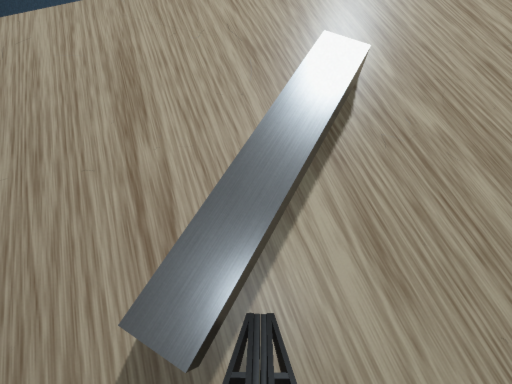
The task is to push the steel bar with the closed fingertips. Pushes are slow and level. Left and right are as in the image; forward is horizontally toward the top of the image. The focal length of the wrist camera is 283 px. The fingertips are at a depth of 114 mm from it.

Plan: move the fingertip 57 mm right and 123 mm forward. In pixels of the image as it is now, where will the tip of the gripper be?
(354, 93)

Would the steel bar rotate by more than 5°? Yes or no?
No
